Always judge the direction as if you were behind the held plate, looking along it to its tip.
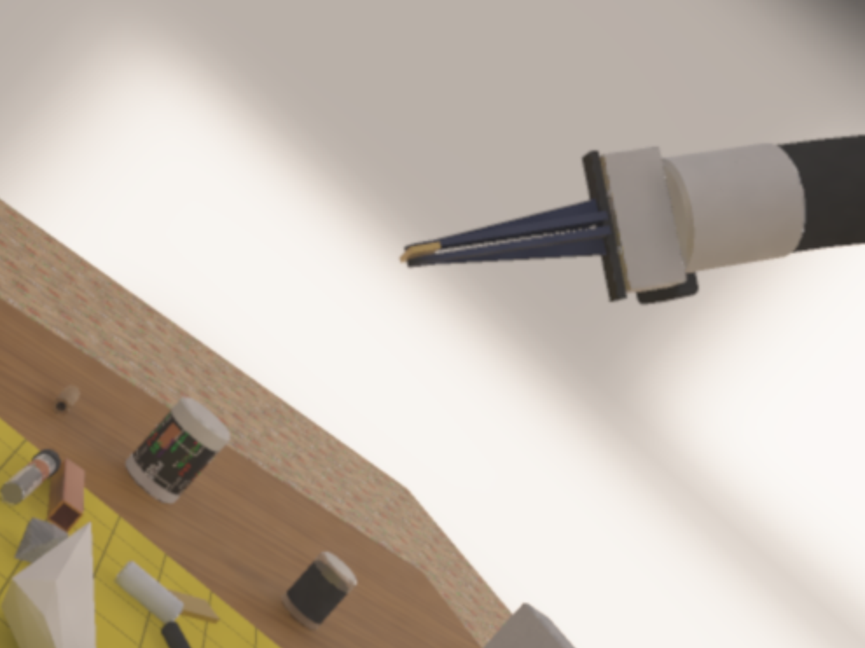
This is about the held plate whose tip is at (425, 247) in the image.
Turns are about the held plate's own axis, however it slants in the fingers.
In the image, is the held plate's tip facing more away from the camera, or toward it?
Toward
